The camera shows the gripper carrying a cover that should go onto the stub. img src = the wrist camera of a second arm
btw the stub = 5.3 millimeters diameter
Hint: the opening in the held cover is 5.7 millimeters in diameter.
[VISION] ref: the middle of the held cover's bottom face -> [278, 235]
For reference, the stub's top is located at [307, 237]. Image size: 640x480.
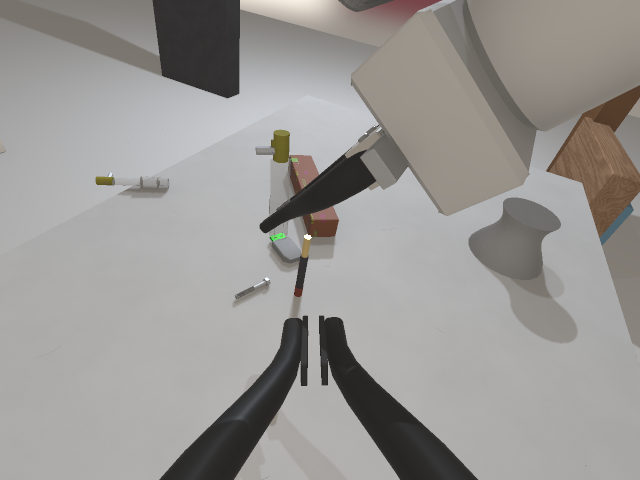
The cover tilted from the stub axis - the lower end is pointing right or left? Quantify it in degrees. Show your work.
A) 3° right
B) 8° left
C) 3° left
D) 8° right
Lower end at [278, 235]
50 mm back along its center line: [280, 164]
If it were straight, that would be at [285, 166]
The difference has a component of 5.1 px left
At about 1.79 px/mm, that's 5.1 / 1.79 = 2.8 mm
Its top leans asin(2.8 / 50) = 3° that way, so its lower end points right
=> A
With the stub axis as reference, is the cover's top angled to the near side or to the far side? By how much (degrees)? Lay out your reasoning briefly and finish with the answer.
Lower end at [278, 235]
50 mm back along its center line: [280, 164]
If it were straight, that would be at [285, 166]
The difference has a component of 1.4 px to the far side
At about 0.87 px/mm, that's 1.4 / 0.87 = 1.6 mm
Its top leans asin(1.6 / 50) = 2° that way, so its lower end points to the near side
=> 2° to the far side
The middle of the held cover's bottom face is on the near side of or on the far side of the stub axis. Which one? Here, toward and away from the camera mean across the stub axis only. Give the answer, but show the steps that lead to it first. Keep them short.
Lower end at [278, 235], stub at [307, 237]
Gap along the axis ≈ 15.0 mm
Pushed straight on, it lands at [276, 252]
Its miss has a component of 19.5 px to the near side
Scale that way ≈ 0.92 px/mm
Offset = 19.5 / 0.92 = 21.2 mm
=> near side
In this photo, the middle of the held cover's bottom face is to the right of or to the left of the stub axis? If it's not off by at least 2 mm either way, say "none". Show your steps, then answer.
Lower end at [278, 235], stub at [307, 237]
Gap along the axis ≈ 15.0 mm
Pushed straight on, it lands at [276, 252]
Its miss has a component of 28.5 px left
Scale that way ≈ 1.42 px/mm
Offset = 28.5 / 1.42 = 20.1 mm
=> left
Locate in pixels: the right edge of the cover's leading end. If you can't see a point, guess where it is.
[287, 236]
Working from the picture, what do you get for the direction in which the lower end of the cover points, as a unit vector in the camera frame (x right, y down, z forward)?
[-0.10, 0.77, 0.63]
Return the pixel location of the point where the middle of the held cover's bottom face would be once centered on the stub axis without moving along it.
[310, 220]
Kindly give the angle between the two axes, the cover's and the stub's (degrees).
4
